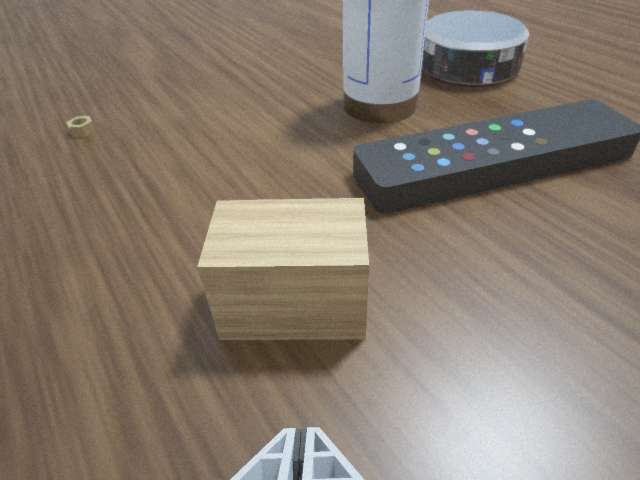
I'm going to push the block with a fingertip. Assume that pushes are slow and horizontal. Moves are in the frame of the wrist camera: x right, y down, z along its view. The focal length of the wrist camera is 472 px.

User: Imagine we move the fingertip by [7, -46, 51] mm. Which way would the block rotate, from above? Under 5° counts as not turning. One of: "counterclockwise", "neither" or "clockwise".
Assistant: counterclockwise
